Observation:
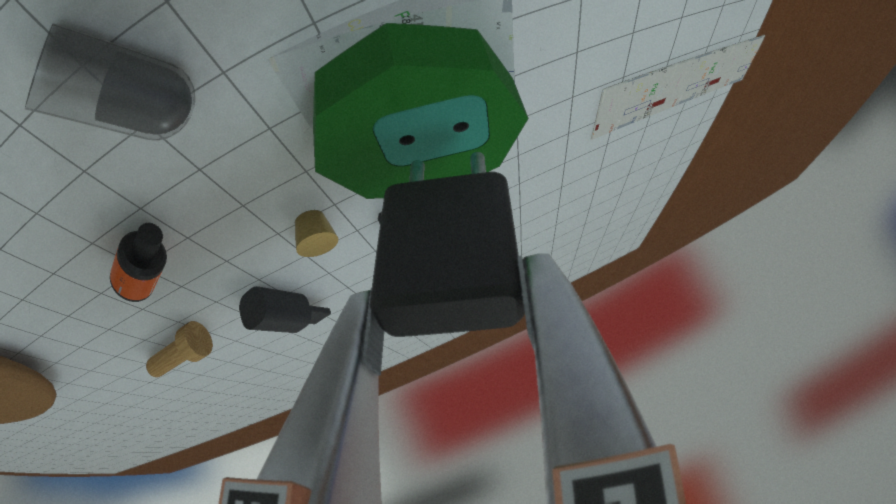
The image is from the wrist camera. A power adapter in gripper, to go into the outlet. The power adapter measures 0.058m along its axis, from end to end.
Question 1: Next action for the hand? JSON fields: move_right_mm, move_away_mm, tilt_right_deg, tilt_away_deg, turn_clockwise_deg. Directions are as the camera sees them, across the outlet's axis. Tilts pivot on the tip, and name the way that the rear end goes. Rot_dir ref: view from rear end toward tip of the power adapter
{"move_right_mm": -2.2, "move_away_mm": 4.7, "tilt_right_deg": 8, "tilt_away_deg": 20, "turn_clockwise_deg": 0}
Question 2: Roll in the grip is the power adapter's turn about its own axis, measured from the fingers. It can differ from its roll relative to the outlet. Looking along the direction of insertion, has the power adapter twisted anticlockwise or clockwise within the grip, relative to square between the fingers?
clockwise
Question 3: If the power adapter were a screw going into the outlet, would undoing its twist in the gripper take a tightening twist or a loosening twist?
It would take a loosening twist of 10 degrees.
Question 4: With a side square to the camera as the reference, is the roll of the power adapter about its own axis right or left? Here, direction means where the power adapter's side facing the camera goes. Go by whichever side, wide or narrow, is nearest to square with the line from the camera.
left
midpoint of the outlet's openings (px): x=433, y=133
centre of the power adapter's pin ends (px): x=447, y=160
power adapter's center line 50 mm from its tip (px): x=448, y=288
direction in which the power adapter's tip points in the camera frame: [-0.01, -0.75, 0.66]
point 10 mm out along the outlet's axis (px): x=439, y=156
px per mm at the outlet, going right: 2.9
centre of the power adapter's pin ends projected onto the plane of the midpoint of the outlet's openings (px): x=438, y=123
